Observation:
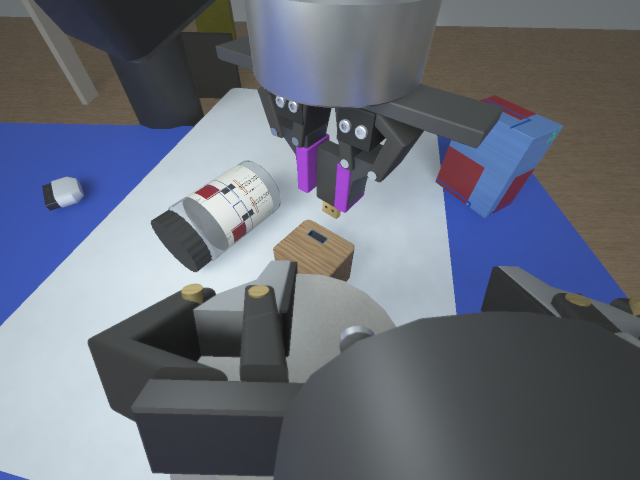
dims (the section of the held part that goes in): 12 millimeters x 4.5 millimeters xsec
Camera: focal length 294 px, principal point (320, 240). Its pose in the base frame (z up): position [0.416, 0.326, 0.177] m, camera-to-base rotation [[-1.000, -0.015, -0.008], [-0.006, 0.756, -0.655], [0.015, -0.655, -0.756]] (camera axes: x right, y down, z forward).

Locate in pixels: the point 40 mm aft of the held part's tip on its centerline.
(334, 160)
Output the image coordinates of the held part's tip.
(331, 213)
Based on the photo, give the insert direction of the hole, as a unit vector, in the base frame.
[0.00, 0.00, -1.00]
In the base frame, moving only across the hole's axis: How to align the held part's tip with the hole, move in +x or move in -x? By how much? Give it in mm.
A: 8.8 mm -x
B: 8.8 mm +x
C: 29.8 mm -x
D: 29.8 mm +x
B
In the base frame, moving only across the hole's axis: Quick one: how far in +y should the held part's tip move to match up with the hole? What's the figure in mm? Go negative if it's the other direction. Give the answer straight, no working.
11.1
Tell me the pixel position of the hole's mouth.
(317, 236)
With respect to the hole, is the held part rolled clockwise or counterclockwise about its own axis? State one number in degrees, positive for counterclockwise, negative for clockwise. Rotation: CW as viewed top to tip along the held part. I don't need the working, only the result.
-2.7
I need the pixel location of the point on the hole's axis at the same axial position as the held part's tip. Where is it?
(317, 225)
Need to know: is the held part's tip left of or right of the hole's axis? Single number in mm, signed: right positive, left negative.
8.4
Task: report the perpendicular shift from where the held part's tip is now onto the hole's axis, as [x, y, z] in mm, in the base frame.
[8.8, 11.1, 0.0]
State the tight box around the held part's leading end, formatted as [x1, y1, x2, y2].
[321, 207, 340, 219]
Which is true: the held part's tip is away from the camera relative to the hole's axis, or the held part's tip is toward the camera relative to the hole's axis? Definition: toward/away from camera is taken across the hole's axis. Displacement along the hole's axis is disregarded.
away
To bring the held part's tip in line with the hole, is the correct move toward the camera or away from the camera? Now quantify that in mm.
toward, 11.4 mm
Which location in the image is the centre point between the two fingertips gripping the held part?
(330, 191)
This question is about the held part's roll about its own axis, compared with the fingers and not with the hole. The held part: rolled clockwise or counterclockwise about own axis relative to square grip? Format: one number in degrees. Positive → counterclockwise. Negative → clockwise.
-2.7
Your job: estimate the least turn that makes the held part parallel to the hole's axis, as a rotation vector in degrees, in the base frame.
[0, 0, 0]
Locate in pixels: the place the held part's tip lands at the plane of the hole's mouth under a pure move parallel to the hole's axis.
(330, 224)
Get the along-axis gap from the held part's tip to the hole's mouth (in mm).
10.3 mm
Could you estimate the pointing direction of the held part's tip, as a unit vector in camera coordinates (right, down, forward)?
[-0.02, 0.65, 0.76]
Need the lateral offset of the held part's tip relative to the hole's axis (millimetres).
14.2 mm
